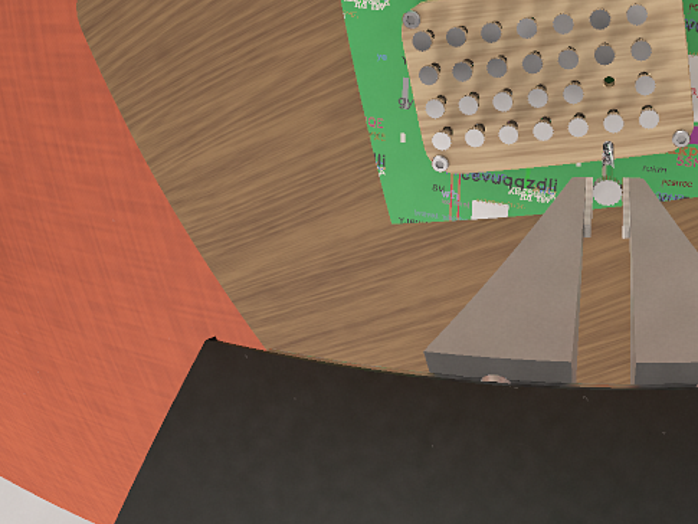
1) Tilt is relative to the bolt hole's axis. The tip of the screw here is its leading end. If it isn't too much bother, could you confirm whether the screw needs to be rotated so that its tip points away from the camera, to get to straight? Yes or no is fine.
Yes
